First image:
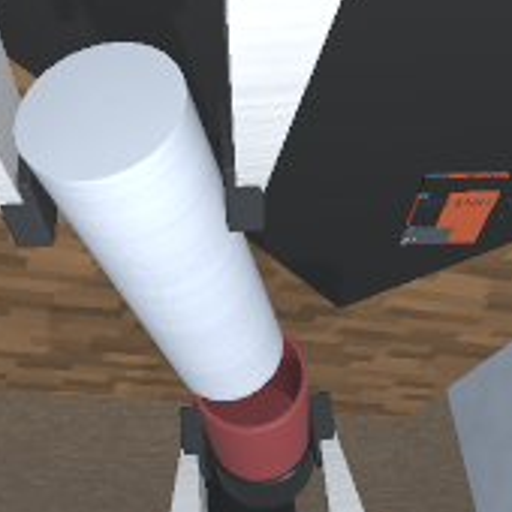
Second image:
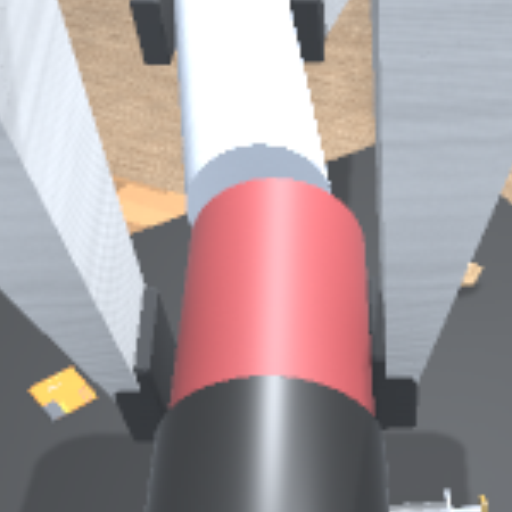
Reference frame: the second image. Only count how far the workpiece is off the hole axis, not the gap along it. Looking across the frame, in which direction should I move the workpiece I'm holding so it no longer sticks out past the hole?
To the right.
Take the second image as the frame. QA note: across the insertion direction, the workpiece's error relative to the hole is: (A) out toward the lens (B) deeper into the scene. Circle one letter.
B
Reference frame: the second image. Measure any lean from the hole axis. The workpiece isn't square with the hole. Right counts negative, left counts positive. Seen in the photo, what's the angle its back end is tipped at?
7°
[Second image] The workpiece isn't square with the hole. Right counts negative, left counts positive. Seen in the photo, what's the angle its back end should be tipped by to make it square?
-7°
